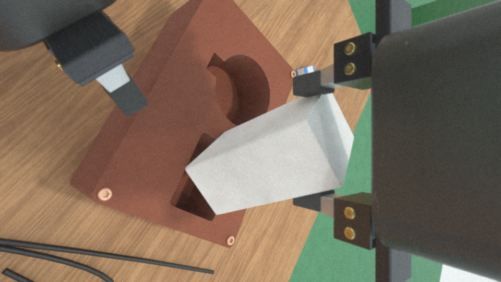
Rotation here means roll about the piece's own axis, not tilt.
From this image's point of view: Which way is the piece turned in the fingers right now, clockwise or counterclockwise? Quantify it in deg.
29° counterclockwise
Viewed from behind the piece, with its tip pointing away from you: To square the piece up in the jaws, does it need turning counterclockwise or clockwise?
Clockwise
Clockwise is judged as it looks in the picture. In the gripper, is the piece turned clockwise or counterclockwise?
Counterclockwise
